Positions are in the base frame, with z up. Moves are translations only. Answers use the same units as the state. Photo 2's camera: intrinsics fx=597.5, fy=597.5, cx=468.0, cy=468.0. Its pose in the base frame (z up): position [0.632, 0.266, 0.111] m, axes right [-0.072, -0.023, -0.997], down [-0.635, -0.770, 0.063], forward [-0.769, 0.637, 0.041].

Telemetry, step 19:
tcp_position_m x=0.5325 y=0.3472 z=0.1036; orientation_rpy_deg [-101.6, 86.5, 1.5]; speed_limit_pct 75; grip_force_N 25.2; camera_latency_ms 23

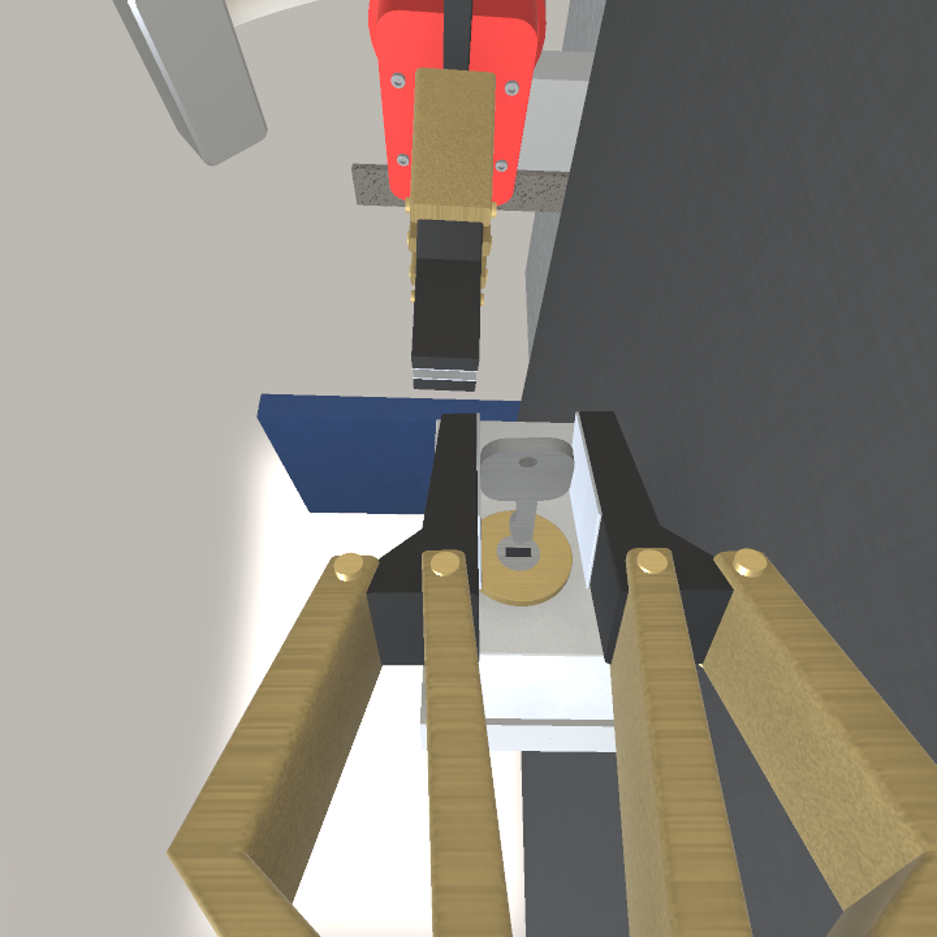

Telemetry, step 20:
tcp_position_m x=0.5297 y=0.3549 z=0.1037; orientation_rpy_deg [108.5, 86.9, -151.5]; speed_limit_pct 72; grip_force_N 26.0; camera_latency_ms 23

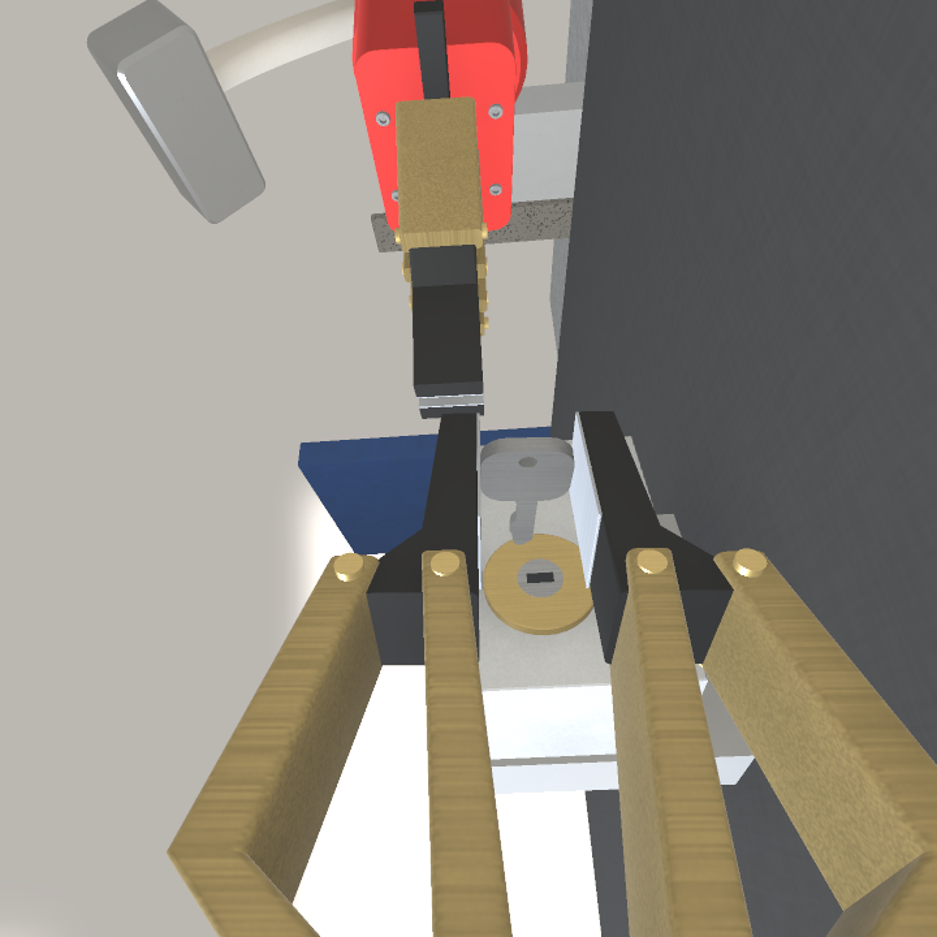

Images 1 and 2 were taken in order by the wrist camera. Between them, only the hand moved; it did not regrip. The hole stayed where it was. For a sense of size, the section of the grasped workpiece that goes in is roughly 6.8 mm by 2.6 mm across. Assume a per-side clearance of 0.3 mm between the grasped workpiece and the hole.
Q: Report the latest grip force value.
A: 26.0 N

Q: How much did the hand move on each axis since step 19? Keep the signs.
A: x=-0.0028 y=0.0077 z=0.0001

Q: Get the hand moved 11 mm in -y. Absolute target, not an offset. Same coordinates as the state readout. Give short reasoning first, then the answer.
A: Now at x=0.5297 y=0.3549 z=0.1037
Move by x=0.0000 y=-0.0110 z=0.0000
x: 0.5297 + 0.0000 = 0.5297
y: 0.3549 - 0.0110 = 0.3439
z: 0.1037 + 0.0000 = 0.1037
So: x=0.5297 y=0.3439 z=0.1037
